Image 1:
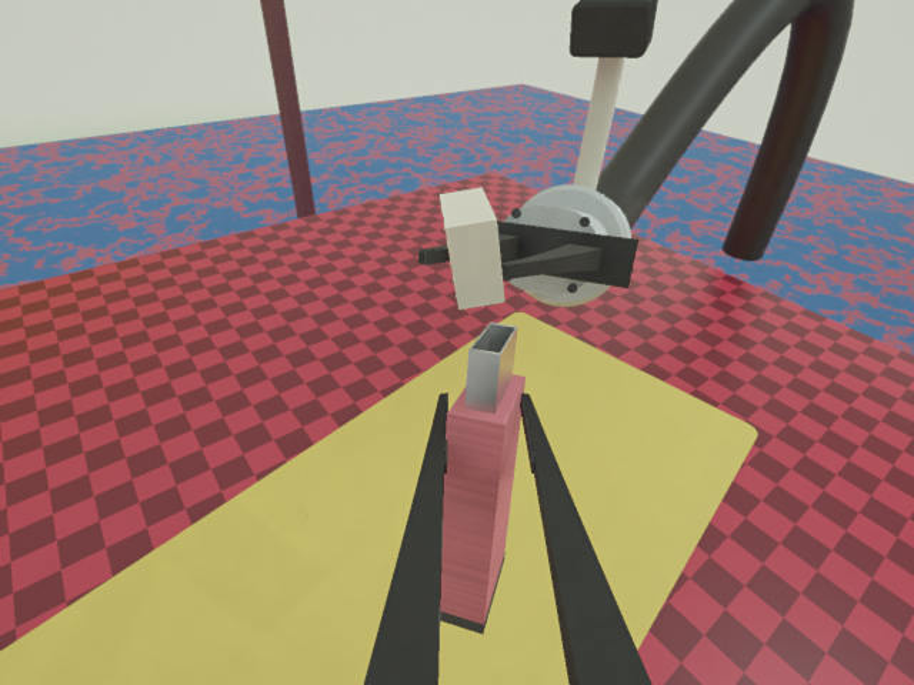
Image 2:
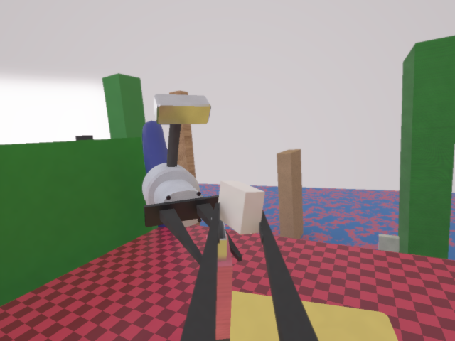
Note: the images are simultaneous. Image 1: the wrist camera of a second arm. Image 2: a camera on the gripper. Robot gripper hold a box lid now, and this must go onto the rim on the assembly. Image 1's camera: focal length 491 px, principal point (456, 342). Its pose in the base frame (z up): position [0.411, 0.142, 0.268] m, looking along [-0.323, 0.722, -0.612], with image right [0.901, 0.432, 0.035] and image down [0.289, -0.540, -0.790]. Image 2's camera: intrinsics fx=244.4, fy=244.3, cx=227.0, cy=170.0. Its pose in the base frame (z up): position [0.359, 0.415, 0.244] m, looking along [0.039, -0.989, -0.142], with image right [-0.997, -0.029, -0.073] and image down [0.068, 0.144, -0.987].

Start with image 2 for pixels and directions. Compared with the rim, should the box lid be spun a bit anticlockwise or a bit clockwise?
clockwise
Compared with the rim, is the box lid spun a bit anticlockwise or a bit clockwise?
anticlockwise
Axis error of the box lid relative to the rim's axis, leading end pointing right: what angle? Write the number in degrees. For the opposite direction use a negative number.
-5
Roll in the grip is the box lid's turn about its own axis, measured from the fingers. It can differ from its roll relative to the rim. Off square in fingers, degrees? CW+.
-28°
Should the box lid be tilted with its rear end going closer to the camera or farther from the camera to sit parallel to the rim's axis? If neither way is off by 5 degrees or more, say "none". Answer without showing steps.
closer
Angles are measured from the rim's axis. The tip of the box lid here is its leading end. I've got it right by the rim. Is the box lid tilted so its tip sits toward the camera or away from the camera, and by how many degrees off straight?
Tip toward the camera, 16°
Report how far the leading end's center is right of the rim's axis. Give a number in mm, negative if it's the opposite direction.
11.9
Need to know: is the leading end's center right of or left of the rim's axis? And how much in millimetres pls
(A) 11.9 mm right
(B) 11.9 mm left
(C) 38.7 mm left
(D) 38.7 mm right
A
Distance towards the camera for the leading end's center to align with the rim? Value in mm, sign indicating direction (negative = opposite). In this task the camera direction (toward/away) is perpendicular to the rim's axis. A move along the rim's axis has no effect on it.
-11.7
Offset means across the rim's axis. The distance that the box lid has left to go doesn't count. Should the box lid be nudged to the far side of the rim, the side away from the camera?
Yes
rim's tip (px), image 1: (495, 337)
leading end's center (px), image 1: (475, 283)
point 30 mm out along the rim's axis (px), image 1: (504, 234)
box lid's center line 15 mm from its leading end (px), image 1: (469, 239)
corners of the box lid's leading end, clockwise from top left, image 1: (451, 267), (490, 260), (505, 302), (458, 310)
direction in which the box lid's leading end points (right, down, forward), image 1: [0.14, 0.82, 0.55]
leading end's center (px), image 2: (236, 224)
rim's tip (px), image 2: (218, 228)
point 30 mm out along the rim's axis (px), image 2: (218, 190)
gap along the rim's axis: 11.9 mm
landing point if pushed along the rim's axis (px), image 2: (235, 239)
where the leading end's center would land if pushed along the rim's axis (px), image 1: (473, 319)
